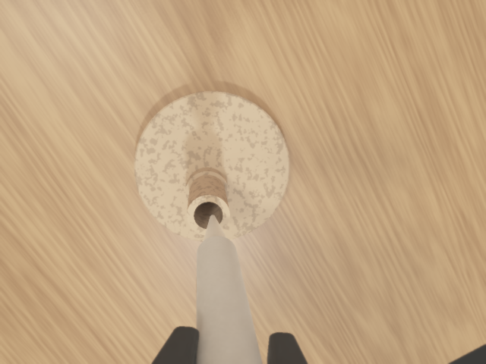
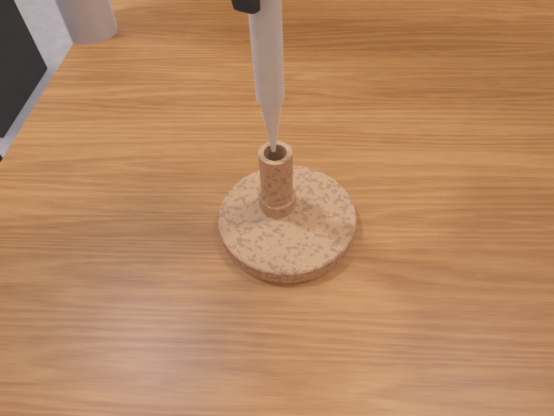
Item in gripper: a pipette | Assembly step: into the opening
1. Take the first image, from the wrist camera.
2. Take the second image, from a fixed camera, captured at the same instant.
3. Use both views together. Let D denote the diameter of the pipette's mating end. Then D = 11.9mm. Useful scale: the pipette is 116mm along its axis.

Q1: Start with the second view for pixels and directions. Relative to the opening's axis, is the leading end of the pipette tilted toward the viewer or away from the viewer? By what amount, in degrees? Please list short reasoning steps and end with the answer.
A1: If it were straight, the pipette would be seen about 46° from end-on
It's seen about 46° from end-on
Its tail end leans 46 - 46 = 0°
Final answer: 0°
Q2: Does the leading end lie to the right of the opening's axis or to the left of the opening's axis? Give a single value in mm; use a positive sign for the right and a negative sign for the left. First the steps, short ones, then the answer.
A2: Leading end at [273, 150], opening at [275, 152]
Gap along the axis ≈ 3.0 mm
Pushed straight in, it lands at [273, 154]
Its miss has a component of 1.6 px to the left
Scale that way ≈ 1.75 px/mm
Offset = 1.6 / 1.75 = 0.9 mm
Final answer: -0.9
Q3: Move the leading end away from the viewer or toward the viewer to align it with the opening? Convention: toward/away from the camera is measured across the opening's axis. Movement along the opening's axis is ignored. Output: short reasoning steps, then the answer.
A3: The second view: leading end at [273, 150], opening at [275, 152]
The first view: leading end at [212, 217], opening at [208, 215]
Let g be the gap along the axis, d the offset away from the second view's camera, and s the offset to the right in the second view
s ≈ -0.9 mm
In the second view it looks 1.0 mm out along the axis: 0.72 g + 0.69 d = 1.0
In the first view it looks 1.8 mm across the axis (right is positive): -0.84 d - 0.54 s = 1.8
Solving: g = 2.9 mm, d = -1.6 mm
Final answer: away
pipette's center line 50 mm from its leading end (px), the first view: [218, 272]
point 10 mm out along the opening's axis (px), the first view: [208, 223]
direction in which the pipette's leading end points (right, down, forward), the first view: [-0.12, -0.27, 0.96]
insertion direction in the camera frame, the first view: [-0.10, -0.26, 0.96]
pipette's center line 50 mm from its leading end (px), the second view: [268, 74]
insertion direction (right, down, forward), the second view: [0.03, 0.63, 0.78]
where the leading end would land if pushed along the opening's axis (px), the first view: [212, 215]
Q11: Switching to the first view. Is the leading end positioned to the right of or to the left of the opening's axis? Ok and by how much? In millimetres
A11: right, 1.8 mm
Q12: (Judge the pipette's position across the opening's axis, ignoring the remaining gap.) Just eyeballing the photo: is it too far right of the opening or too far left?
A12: It's too far right.
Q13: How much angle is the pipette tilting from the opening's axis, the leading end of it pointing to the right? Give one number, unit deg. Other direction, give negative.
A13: -1
